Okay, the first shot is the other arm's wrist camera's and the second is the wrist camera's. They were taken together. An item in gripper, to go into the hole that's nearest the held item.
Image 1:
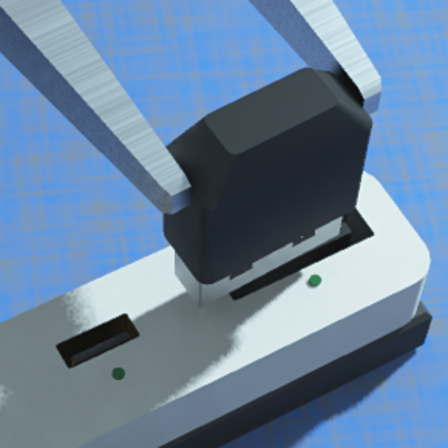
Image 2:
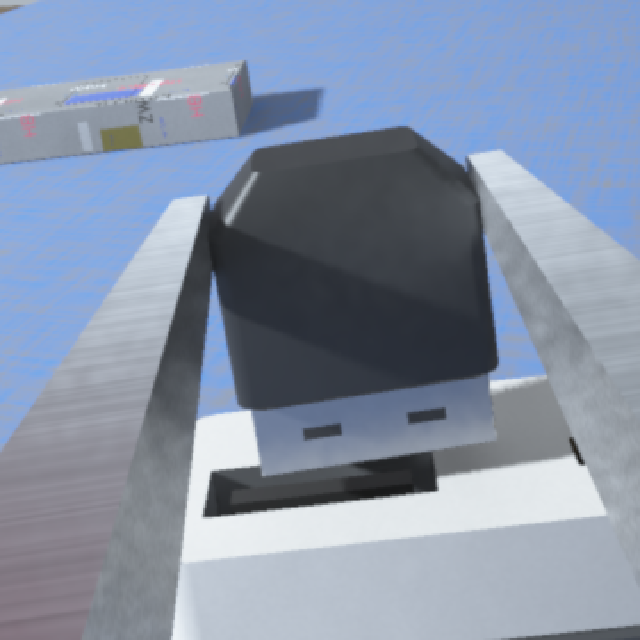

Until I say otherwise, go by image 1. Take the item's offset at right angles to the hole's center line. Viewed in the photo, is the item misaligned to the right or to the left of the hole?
Left

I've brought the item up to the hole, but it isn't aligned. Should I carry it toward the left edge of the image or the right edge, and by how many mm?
The right edge, 5.6 mm

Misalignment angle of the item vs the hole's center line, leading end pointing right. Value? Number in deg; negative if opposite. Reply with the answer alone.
0.0

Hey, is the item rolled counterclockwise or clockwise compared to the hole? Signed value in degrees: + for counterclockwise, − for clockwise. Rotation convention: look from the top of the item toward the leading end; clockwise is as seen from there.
3.1

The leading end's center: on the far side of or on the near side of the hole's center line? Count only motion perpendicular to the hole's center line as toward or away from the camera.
near side

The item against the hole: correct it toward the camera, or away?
away
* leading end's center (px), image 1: (257, 254)
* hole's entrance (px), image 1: (293, 249)
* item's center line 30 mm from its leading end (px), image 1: (269, 133)
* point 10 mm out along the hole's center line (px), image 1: (298, 213)
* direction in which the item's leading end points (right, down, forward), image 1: [-0.06, 0.46, 0.89]
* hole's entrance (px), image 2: (320, 480)
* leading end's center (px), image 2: (376, 438)
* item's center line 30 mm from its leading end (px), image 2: (339, 192)
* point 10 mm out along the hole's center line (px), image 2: (307, 403)
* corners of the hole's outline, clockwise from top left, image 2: (210, 470), (431, 444), (438, 491), (201, 519)
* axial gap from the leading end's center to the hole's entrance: 4.3 mm
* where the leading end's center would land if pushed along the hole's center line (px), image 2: (381, 471)
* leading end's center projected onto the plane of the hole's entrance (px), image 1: (256, 269)
